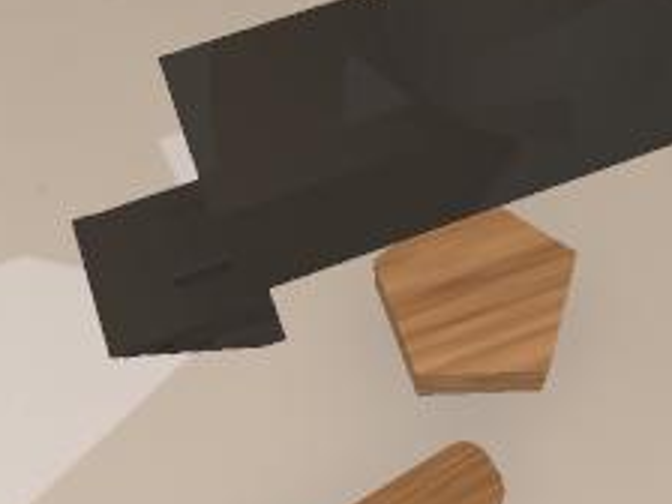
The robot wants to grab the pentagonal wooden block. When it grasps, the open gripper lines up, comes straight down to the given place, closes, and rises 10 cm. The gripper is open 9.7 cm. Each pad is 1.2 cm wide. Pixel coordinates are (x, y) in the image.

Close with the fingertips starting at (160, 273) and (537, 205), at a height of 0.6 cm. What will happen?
A finger catches its edge, and pushes it aside.
